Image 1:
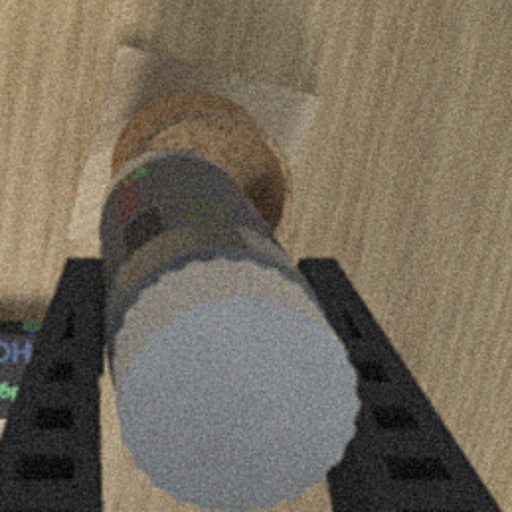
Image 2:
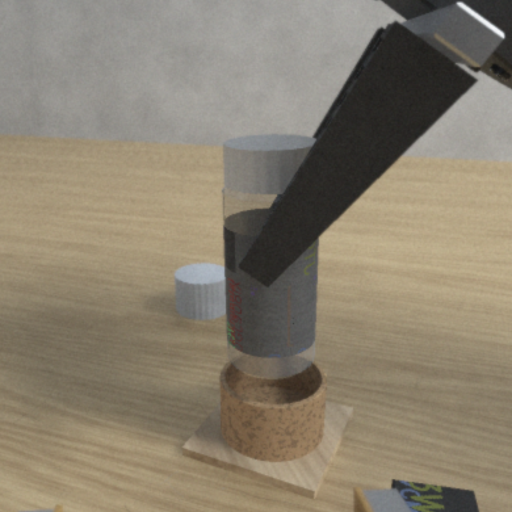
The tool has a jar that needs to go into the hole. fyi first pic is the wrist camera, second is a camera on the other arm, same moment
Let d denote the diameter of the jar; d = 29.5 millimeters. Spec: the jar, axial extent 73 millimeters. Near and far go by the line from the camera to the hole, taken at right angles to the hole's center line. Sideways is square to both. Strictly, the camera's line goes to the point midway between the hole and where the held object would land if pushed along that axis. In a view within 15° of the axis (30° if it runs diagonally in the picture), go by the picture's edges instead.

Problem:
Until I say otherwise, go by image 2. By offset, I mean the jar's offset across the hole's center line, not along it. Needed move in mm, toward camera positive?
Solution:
-9 mm
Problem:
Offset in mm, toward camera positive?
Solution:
9 mm
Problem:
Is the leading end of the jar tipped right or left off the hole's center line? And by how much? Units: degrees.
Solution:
right, 1.2°
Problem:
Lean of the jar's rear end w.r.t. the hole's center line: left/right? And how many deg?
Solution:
left, 1.2°
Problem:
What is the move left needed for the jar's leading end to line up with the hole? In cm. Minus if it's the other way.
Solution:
-0.1
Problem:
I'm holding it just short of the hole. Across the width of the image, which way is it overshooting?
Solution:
To the left.
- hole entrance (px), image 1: x=204, y=197
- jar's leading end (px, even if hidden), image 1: x=171, y=215
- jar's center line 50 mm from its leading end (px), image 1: x=208, y=322
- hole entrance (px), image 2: x=273, y=375
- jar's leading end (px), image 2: x=270, y=358
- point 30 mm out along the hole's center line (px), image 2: x=275, y=300
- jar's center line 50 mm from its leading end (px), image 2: x=270, y=217
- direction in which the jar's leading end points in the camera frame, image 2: [0.03, 0.92, 0.39]
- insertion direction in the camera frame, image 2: [0.01, 0.92, 0.38]
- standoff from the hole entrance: 1.2 cm
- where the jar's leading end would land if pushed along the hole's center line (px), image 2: x=270, y=388
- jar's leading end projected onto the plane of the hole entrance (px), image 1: x=164, y=197
